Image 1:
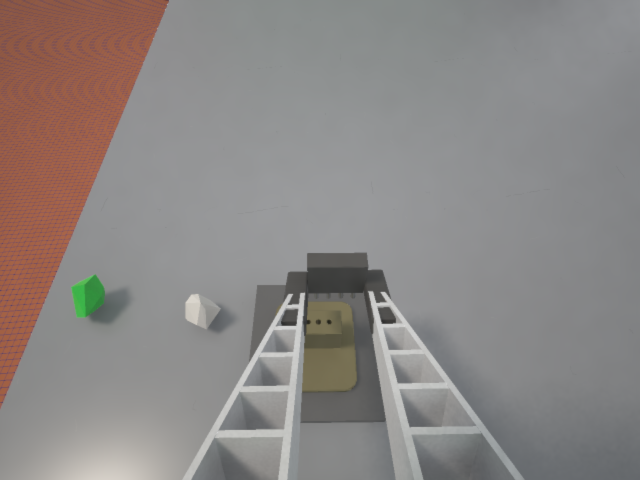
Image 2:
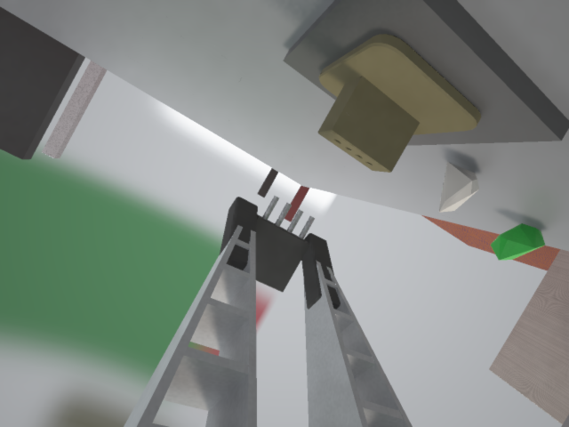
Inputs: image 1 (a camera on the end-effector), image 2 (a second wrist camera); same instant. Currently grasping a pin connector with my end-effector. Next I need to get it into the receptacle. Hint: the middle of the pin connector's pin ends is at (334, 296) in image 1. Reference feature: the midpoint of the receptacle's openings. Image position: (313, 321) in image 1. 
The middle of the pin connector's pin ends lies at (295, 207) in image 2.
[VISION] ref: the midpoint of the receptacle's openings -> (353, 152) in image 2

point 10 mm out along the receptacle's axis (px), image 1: (313, 313)
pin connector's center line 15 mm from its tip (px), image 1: (336, 278)
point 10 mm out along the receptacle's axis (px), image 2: (339, 177)
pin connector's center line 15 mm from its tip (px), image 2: (274, 244)
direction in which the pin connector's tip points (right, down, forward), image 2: [0.49, -0.87, -0.03]
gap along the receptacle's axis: 27.0 mm
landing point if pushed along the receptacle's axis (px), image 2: (333, 139)
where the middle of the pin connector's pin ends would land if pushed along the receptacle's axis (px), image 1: (332, 322)
